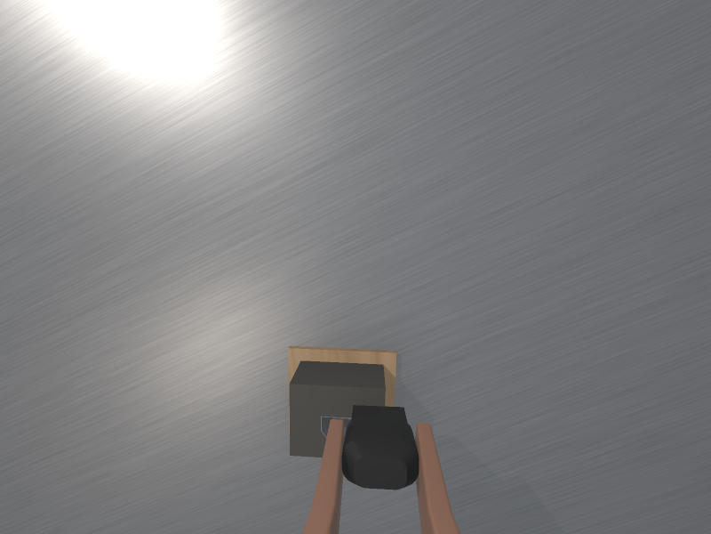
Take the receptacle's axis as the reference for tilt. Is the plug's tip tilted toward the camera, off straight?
No.

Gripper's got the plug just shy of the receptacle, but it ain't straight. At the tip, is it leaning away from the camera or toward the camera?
Away

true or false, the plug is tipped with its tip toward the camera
false

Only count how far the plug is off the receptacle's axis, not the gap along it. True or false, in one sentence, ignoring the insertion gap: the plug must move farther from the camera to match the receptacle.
True, it must move farther from the camera.

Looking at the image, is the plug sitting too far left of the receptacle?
No

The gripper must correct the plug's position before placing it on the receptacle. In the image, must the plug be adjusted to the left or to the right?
To the left

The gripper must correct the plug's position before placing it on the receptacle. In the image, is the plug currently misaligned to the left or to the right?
To the right
